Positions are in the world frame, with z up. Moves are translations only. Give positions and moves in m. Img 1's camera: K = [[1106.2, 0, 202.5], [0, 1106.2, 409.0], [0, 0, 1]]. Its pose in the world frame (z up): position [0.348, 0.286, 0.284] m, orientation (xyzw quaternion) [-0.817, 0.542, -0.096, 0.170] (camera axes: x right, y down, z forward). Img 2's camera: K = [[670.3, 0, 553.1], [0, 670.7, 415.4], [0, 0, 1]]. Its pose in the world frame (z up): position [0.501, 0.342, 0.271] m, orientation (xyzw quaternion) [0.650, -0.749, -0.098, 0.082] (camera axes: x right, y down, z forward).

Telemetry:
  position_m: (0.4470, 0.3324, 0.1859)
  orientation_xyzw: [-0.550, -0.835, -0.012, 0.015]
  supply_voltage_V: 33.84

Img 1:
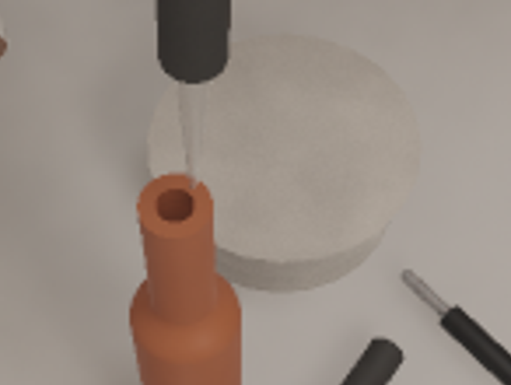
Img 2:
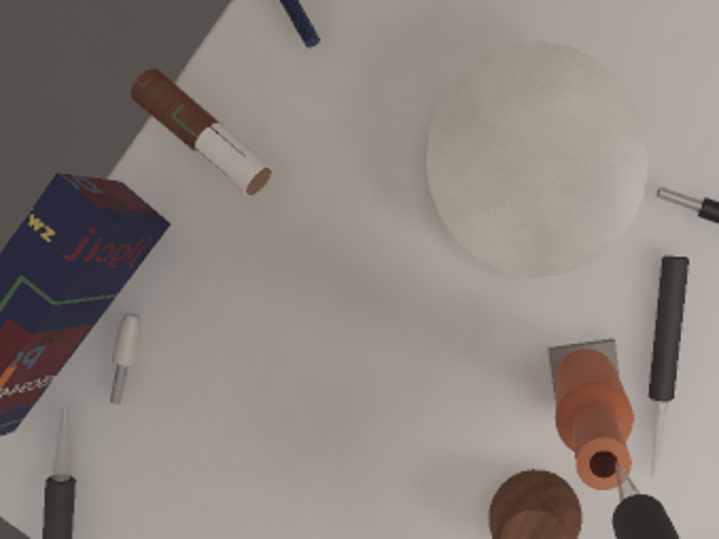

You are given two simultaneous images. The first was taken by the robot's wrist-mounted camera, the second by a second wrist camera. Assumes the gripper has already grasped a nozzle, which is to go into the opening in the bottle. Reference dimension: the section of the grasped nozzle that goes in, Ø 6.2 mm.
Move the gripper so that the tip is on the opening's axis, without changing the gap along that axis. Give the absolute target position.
(0.4455, 0.3355, 0.1859)
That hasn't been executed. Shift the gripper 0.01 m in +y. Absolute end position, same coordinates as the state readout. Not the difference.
(0.4470, 0.3424, 0.1859)
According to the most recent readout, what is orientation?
[-0.550, -0.835, -0.012, 0.015]
